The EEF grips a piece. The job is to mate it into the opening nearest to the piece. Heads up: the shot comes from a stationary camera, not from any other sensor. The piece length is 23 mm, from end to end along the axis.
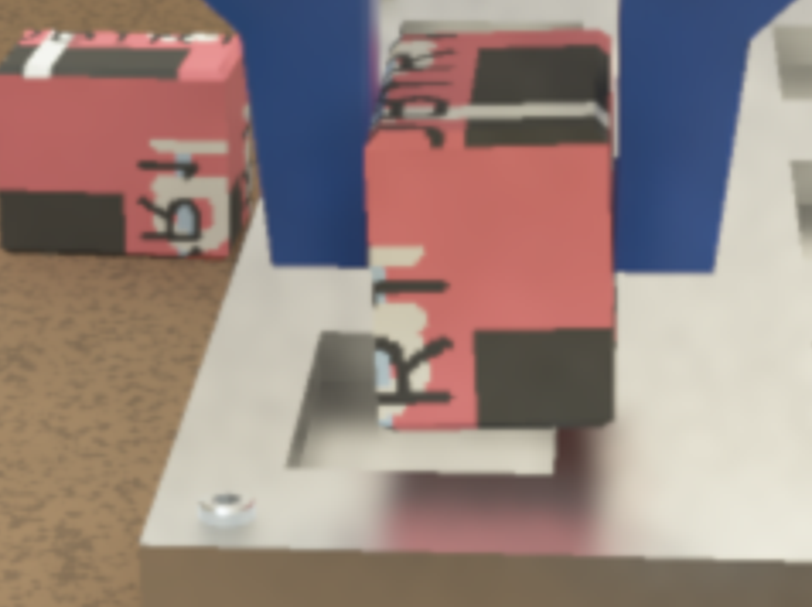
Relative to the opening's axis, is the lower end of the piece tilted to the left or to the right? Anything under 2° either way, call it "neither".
Right
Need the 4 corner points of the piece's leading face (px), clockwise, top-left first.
(415,310), (605,306), (601,427), (394,431)
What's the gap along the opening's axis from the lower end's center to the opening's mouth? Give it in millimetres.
3.3 mm
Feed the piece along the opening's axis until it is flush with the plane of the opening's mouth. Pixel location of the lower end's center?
(504,407)
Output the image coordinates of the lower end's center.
(504,366)
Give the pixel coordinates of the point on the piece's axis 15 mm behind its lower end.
(497,178)
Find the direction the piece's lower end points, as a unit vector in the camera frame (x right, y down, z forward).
[0.05, 0.92, 0.39]
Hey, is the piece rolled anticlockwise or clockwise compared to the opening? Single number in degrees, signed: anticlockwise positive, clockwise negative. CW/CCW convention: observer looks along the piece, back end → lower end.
0
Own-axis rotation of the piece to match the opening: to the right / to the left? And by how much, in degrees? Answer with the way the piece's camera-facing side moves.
0°
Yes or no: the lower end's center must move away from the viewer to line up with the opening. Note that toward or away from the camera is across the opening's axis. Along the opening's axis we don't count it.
Yes
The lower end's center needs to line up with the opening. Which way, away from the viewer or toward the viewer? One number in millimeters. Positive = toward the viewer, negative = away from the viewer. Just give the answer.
-1.8
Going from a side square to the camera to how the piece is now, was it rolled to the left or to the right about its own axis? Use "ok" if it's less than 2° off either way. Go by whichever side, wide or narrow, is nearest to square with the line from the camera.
Left
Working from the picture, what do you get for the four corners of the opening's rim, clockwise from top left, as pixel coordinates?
(320,331), (561,335), (552,473), (284,468)
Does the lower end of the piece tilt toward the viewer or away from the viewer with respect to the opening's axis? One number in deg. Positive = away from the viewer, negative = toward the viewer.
1
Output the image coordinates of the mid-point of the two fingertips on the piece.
(494,247)
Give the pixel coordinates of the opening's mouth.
(430,398)
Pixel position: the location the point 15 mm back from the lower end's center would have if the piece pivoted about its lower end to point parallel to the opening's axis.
(506,177)
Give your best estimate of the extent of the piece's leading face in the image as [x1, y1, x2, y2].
[394, 306, 605, 431]
